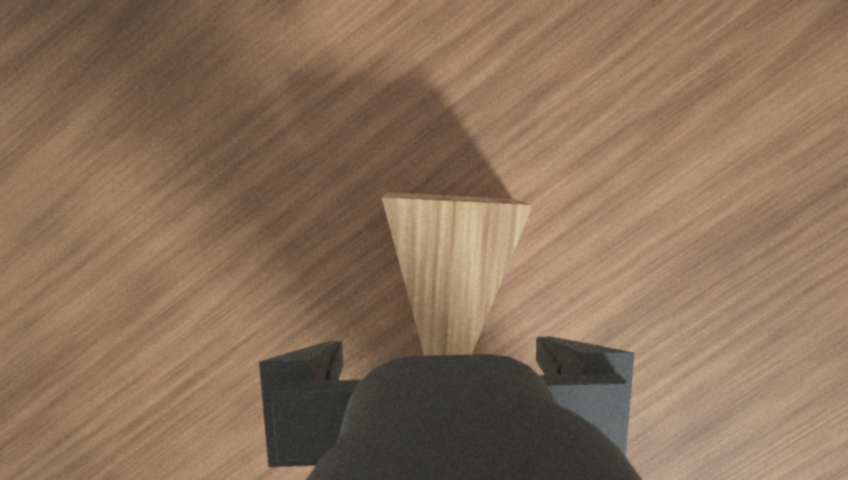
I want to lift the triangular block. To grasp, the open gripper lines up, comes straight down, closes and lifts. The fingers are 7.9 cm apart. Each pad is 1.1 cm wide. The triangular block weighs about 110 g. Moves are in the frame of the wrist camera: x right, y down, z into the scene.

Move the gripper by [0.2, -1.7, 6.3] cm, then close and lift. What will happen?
It's held firmly, and lifts cleanly.
